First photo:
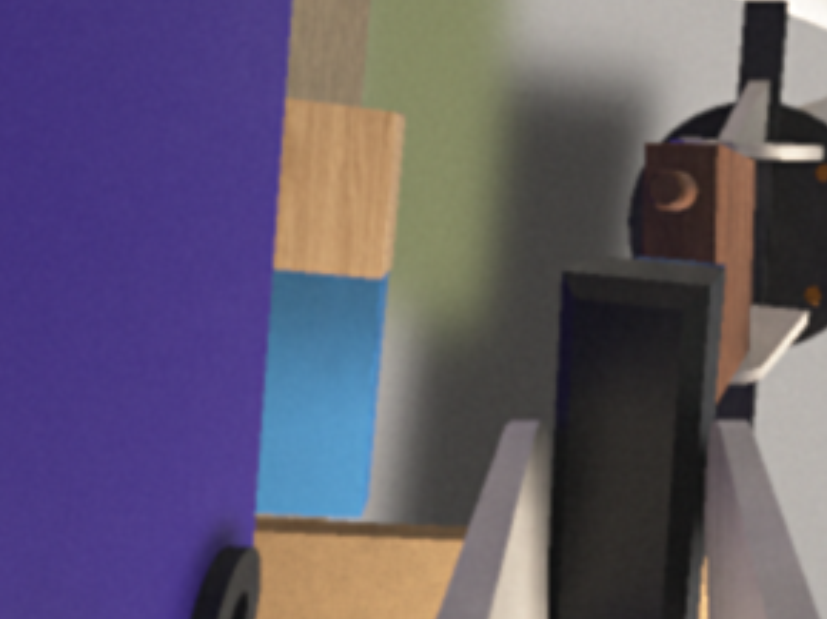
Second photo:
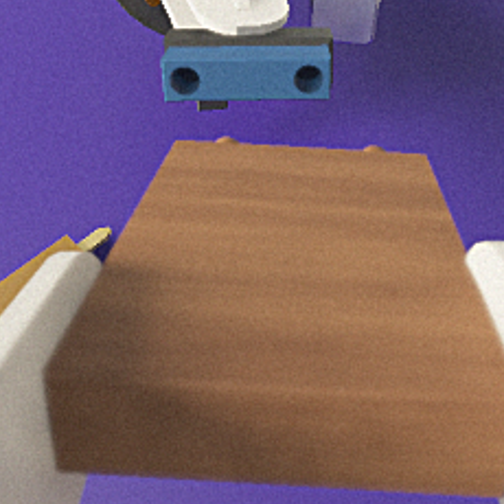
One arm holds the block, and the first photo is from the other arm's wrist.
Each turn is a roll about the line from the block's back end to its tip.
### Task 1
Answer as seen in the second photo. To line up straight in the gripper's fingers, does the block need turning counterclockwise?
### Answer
Yes

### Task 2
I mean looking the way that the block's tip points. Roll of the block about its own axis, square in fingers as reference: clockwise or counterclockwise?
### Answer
Clockwise
